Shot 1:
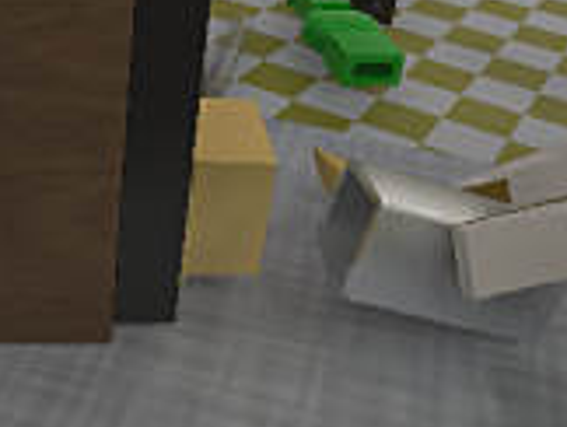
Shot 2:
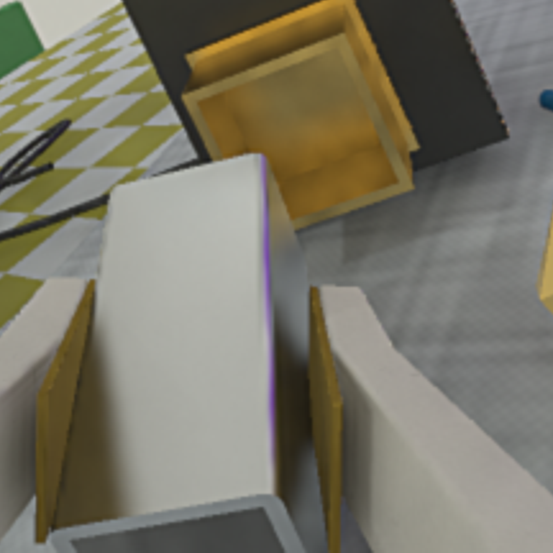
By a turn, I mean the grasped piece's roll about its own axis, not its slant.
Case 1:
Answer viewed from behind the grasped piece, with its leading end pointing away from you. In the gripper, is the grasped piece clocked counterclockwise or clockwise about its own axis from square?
counterclockwise

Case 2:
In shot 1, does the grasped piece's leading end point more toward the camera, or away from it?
toward

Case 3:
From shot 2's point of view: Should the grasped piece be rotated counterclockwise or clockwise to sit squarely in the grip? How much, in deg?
clockwise, 17.9 degrees

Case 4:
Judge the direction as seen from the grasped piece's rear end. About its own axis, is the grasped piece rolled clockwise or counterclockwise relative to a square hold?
counterclockwise

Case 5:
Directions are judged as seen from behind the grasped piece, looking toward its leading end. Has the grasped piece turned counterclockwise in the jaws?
yes
